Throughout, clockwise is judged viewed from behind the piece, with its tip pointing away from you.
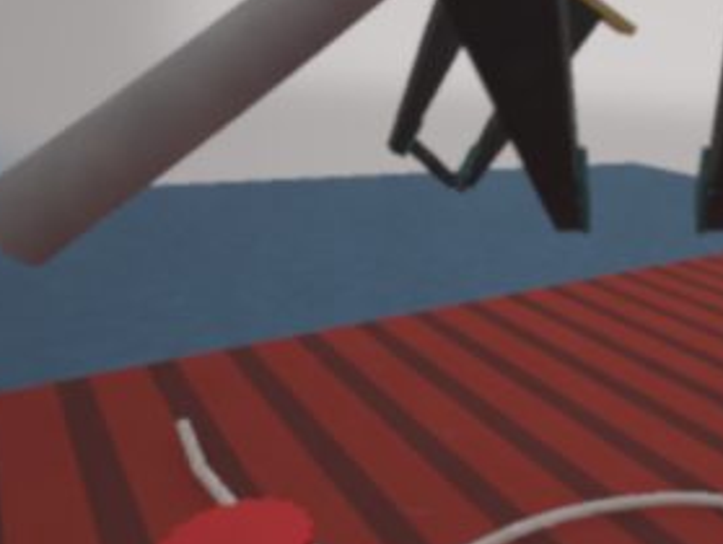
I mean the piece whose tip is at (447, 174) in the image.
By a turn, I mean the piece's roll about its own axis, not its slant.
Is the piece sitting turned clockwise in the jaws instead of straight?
No
